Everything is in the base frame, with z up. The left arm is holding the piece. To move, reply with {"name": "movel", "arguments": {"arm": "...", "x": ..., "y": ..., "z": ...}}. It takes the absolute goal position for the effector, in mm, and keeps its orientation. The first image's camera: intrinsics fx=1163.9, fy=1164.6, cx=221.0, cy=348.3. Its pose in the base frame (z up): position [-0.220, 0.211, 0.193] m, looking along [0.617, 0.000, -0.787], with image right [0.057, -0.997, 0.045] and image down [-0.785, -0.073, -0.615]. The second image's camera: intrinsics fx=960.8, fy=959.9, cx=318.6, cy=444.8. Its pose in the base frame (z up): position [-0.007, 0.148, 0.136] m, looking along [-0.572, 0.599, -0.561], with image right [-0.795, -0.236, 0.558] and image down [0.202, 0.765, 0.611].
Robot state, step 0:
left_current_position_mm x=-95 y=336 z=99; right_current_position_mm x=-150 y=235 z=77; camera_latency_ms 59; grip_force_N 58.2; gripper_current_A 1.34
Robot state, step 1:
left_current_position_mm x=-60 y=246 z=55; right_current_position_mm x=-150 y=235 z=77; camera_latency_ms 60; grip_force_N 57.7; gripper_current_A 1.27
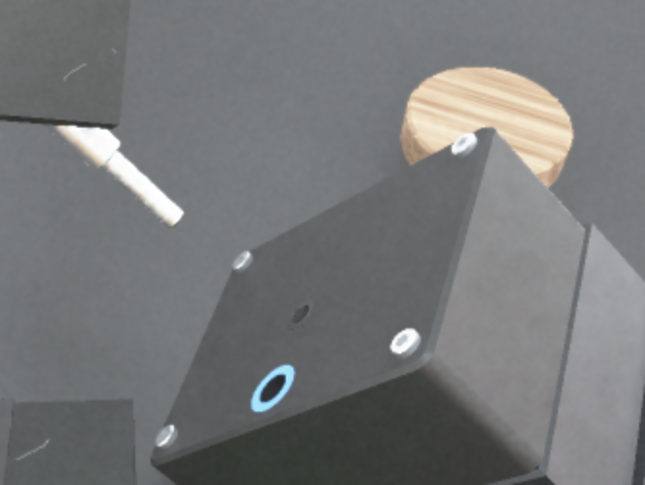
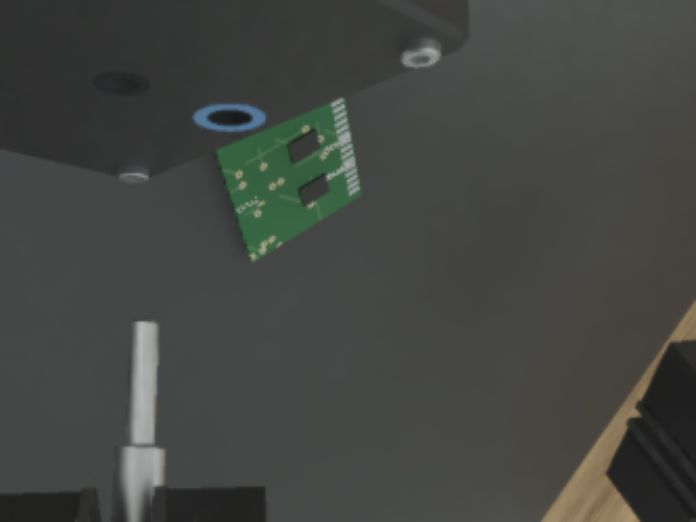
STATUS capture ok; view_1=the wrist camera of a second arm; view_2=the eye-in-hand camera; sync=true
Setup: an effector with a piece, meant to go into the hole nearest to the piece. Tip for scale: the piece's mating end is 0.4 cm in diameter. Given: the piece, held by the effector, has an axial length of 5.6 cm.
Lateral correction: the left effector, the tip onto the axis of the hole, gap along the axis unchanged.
{"name": "movel", "arguments": {"arm": "left", "x": -57, "y": 245, "z": 55}}
